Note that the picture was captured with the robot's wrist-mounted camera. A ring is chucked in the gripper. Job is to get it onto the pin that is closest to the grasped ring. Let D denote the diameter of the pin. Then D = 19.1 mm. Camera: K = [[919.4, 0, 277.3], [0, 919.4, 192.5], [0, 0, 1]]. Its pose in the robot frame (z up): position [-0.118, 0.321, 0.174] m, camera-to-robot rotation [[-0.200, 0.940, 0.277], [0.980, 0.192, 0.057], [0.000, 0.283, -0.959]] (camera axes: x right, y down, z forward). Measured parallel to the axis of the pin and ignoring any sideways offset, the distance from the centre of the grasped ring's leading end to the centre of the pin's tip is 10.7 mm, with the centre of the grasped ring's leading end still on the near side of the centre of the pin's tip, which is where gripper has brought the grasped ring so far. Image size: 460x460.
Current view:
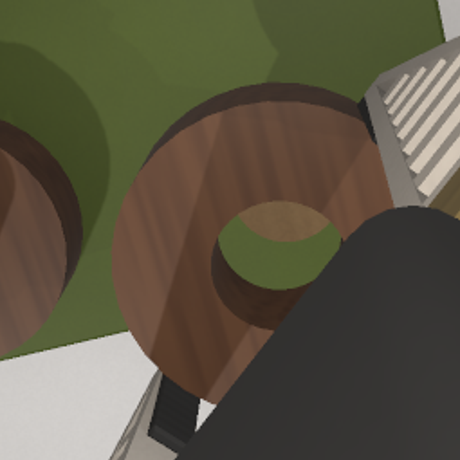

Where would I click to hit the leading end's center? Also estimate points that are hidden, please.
(279, 231)
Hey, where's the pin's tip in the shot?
(286, 189)
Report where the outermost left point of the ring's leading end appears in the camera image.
(129, 234)
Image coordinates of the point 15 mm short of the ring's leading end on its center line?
(279, 265)
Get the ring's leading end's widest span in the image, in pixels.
301 px
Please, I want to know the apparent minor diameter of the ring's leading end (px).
284 px
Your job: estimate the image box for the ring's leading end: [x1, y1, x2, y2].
[129, 83, 430, 367]
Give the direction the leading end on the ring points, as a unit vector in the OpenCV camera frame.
[0.00, -0.28, 0.96]
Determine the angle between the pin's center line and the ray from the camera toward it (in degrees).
16 degrees
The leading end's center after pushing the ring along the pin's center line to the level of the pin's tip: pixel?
(279, 211)
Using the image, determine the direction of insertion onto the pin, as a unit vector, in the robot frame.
[0.00, 0.00, -1.00]
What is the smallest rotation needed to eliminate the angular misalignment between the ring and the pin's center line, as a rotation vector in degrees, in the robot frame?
[0, 0, 0]
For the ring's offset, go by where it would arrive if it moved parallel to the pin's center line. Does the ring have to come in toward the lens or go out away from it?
in
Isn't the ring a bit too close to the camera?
No
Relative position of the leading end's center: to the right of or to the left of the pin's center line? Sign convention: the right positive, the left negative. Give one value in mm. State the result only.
-1.3
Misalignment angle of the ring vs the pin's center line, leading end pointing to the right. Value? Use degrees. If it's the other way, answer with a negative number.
0
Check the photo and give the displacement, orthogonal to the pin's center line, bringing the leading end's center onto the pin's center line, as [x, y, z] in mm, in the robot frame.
[-4.1, 0.4, 0.0]
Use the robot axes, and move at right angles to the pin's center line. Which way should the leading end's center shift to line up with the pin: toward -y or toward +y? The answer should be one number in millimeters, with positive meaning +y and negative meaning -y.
0.4
